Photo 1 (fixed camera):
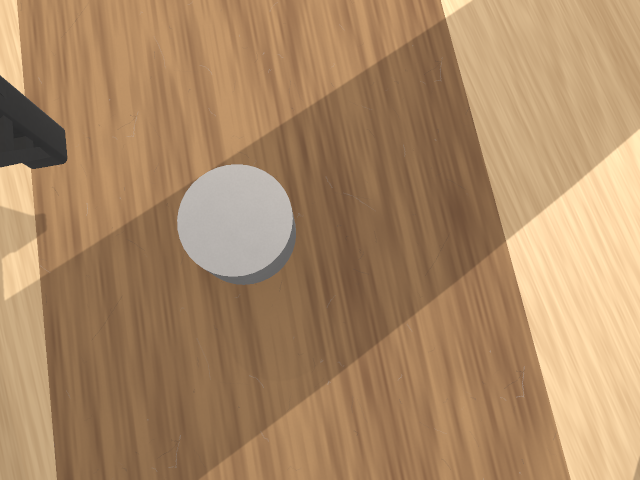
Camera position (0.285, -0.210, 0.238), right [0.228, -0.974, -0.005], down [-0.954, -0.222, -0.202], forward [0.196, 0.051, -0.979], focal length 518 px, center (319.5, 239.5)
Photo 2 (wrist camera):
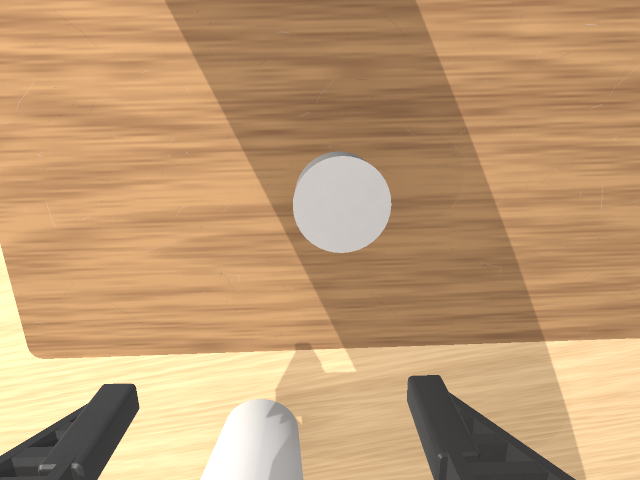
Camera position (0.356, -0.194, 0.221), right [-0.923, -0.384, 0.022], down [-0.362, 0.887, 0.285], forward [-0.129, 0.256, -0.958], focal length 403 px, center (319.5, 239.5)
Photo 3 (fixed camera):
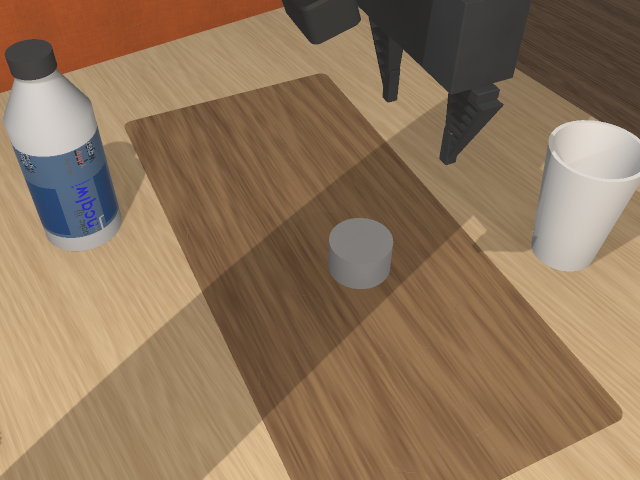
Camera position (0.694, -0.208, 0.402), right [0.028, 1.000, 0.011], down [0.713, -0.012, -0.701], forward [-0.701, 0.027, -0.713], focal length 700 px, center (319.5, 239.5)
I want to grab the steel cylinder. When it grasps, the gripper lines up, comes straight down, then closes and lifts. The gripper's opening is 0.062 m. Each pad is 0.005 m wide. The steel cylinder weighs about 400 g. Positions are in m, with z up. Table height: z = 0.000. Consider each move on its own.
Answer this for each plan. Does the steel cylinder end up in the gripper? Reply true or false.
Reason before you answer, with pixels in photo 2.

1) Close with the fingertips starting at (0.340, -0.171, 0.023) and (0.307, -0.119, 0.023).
Open fingertips: (323, 178) and (343, 292)
Their height above the table: 0.023 m
Way in: a finger hits the steel cylinder at (329, 177).
Answer: false

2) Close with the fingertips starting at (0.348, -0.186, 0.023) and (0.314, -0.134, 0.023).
Open fingertips: (321, 142) and (342, 262)
Their height above the table: 0.023 m
Way in: clear.
The fingers overlap it by 0.005 m from their tips.
Width at the pads: 0.047 m
Once gripped, the pads press on it about 5° from head-on.
Weight: about 400 g
Center of mass: (340, 200), 0.004 m horizontally from the middle of where it's gripped
The pads can hold that.
Answer: true

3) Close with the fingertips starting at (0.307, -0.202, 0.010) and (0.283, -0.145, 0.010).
Open fingertips: (406, 143) and (400, 258)
Their height above the table: 0.010 m
Way in: clear.
Between the pads: nothing. They close 0.008 m to the side of it.
Answer: false

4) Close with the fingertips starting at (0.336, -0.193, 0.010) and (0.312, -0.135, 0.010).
Open fingertips: (346, 138) and (345, 253)
Their height above the table: 0.010 m
Way in: clear.
The fingers overlap it by 0.018 m from their tips.
Width at the pads: 0.047 m
Once gripped, the pads press on it about 5° from head-on.
Weight: about 400 g
Center of mass: (340, 200), 0.003 m horizontally from the middle of where it's gripped
The pads can hold that.
Answer: true

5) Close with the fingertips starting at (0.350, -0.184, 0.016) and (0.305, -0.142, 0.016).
Open fingertips: (316, 144) and (363, 252)
Their height above the table: 0.016 m
Way in: clear.
The fingers overlap it by 0.013 m from their tips.
Width at the pads: 0.047 m
Once gripped, the pads press on it head-on.
Weight: about 400 g
Center of mass: (340, 200), 0.001 m horizontally from the middle of where it's gripped
The pads can hold that.
Answer: true

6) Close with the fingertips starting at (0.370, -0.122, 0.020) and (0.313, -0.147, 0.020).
Open fingertips: (234, 242) and (353, 239)
Their height above the table: 0.020 m
Way in: a finger hits the steel cylinder at (356, 238).
Answer: false
